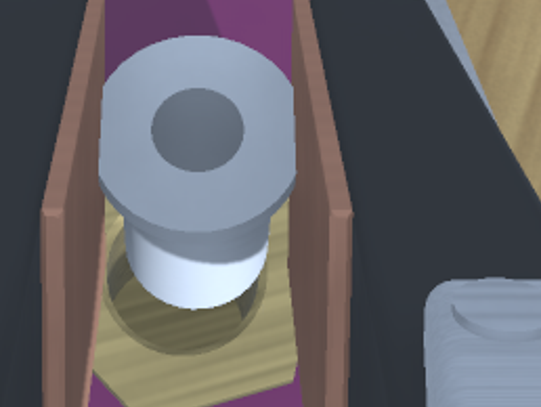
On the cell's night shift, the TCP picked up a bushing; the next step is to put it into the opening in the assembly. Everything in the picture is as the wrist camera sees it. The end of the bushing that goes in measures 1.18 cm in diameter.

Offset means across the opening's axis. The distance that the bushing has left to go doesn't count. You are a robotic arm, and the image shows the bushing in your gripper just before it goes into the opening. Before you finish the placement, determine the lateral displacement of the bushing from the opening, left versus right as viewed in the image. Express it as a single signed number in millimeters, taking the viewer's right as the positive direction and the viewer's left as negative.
+1 mm
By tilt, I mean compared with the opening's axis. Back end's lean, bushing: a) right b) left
b
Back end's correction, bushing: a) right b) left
a
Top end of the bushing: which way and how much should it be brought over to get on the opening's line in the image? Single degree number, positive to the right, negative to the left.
3°
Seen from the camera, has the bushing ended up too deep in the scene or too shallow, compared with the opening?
Too shallow
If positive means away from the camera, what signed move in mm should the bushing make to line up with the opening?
+1 mm
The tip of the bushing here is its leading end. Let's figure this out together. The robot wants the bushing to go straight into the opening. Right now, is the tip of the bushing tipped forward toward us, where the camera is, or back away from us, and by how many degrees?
Forward toward us, 4 degrees.
